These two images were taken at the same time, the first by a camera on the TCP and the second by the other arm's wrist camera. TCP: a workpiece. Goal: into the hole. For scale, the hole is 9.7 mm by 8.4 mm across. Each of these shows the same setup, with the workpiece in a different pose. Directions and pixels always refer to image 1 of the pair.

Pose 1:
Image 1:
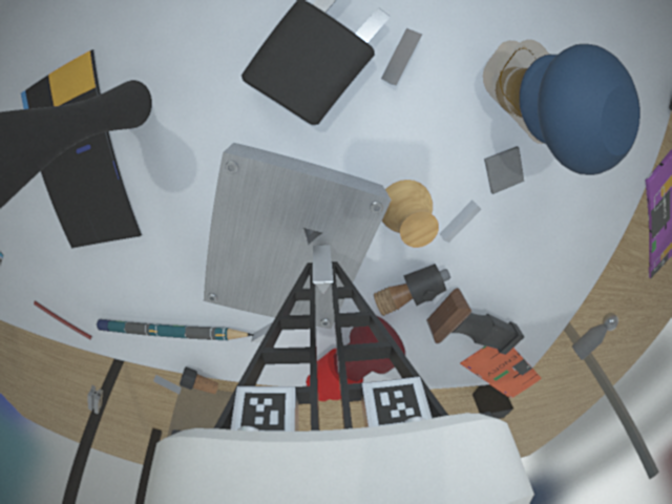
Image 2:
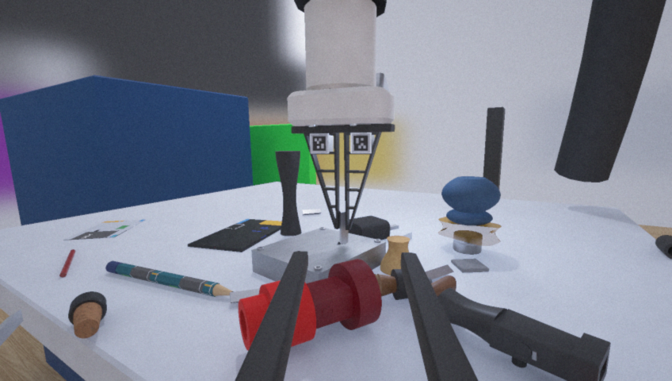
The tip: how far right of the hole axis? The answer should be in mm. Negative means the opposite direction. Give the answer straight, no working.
4.7
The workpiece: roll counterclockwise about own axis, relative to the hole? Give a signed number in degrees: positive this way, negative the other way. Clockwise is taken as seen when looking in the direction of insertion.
19
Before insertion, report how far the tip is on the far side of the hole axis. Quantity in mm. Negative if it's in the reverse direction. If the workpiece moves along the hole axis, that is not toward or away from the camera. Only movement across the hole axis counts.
6.3

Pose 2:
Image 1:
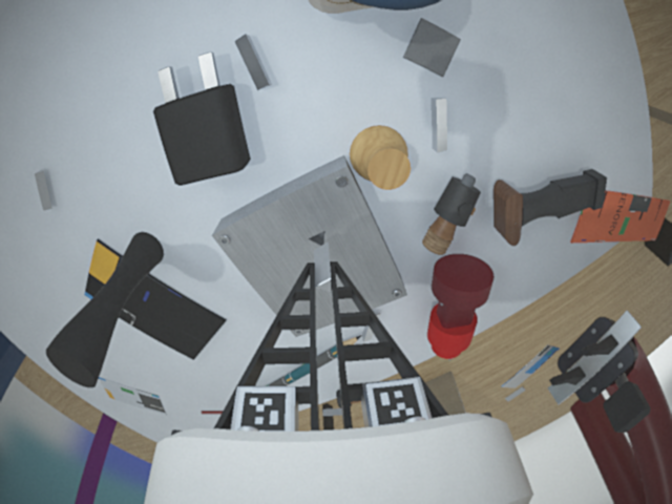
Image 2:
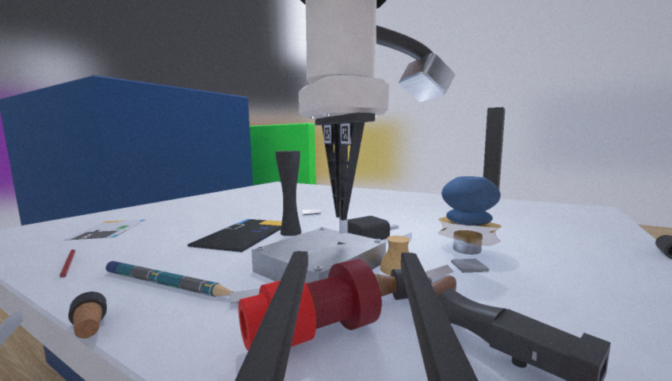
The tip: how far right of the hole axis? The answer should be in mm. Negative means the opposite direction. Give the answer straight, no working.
2.3
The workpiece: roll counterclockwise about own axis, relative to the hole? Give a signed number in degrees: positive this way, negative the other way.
6
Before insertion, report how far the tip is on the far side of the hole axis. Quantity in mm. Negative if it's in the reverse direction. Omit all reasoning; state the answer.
-0.7

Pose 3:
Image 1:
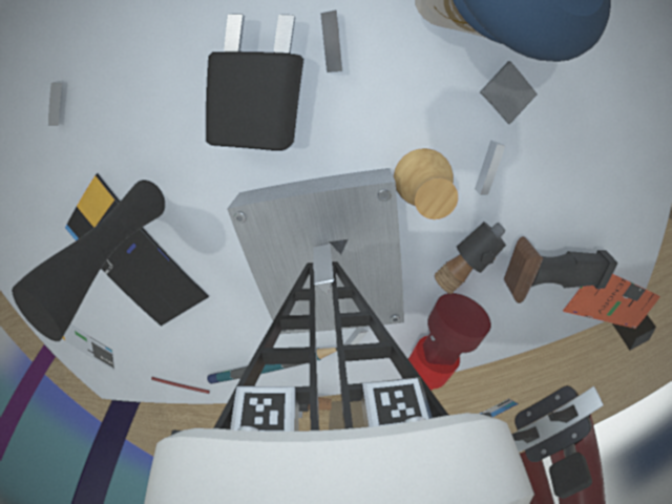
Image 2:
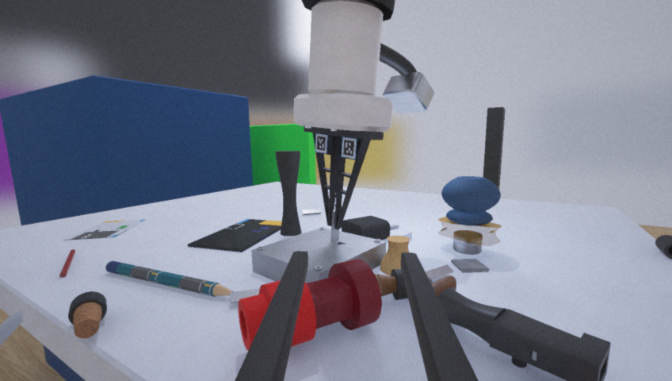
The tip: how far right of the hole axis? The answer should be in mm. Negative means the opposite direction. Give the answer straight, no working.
-7.7
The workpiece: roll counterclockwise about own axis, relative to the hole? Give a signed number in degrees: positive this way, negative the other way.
1
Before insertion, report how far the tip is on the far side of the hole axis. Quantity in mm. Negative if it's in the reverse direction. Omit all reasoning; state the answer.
2.2

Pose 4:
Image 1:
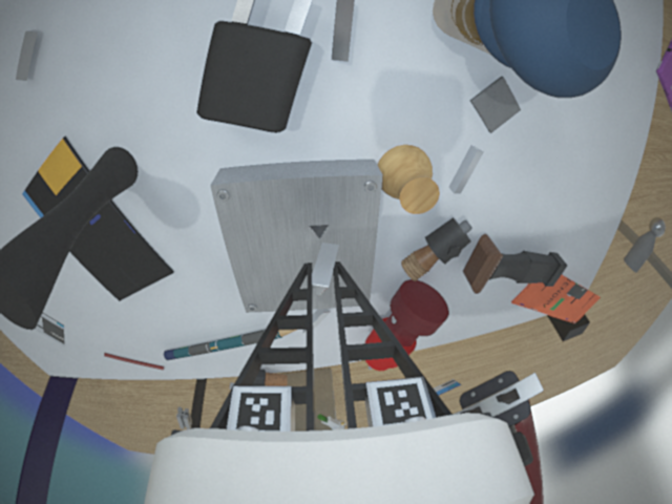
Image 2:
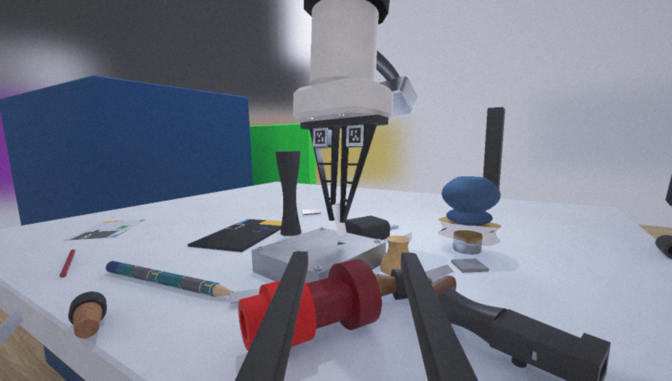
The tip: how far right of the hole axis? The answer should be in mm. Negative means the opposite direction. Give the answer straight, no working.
4.7
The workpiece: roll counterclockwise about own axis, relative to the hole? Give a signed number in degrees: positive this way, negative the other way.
-3
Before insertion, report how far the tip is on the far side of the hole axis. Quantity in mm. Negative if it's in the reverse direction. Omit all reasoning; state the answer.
4.4
